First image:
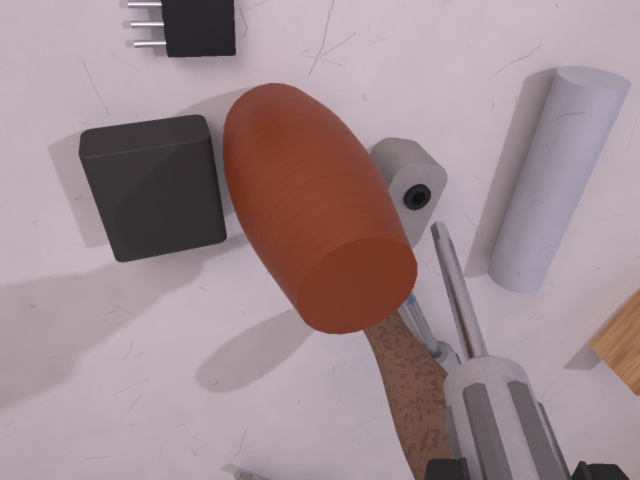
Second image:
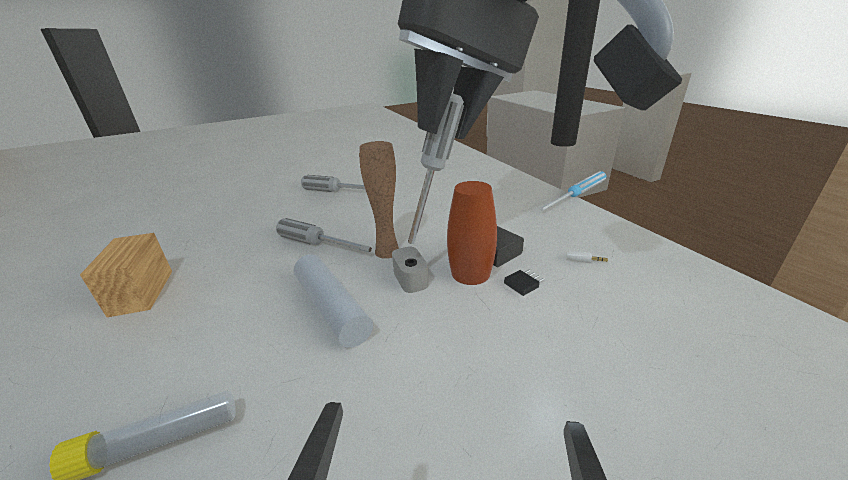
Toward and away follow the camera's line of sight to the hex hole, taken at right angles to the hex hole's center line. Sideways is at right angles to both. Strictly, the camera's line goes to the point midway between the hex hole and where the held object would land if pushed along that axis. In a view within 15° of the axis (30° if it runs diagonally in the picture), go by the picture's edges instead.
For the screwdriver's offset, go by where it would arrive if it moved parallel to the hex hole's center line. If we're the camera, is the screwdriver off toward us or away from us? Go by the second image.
away from us

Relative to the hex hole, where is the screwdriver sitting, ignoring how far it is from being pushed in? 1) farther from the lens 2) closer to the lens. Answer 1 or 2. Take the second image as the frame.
1

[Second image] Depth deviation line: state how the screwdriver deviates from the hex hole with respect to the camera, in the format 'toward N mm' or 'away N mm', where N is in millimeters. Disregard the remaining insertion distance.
away 0.8 mm

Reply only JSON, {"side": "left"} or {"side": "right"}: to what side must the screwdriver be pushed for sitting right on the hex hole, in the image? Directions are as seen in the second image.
{"side": "left"}

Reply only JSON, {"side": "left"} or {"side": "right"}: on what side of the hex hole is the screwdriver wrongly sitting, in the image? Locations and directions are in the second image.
{"side": "right"}

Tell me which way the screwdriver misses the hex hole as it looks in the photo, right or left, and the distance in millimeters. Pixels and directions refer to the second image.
Right, 1.1 millimeters

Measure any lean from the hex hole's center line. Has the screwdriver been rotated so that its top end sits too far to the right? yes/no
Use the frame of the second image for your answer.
yes

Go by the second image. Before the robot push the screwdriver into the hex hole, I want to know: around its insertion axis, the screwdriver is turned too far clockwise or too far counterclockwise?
Too far counterclockwise

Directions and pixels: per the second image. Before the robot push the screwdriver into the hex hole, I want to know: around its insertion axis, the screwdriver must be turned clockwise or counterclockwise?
Clockwise

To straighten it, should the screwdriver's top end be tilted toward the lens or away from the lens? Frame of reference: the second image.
Toward the lens, 8 degrees.

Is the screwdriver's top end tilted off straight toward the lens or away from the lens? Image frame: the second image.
Away from the lens, 8 degrees.
